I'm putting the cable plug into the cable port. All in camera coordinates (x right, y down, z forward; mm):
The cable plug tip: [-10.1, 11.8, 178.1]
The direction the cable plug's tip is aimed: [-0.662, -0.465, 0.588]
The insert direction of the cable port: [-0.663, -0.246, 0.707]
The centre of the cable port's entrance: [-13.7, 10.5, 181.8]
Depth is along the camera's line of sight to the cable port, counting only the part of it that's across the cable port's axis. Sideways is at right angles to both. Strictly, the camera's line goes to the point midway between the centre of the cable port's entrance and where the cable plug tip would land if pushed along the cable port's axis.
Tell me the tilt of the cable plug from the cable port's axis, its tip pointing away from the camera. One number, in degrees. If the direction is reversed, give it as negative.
-9

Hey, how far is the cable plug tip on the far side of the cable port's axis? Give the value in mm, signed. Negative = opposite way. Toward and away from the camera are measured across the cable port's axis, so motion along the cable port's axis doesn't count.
0.0

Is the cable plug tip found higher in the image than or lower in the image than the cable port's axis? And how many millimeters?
0.0 mm

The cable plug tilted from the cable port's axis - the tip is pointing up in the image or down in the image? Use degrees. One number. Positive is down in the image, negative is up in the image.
-11
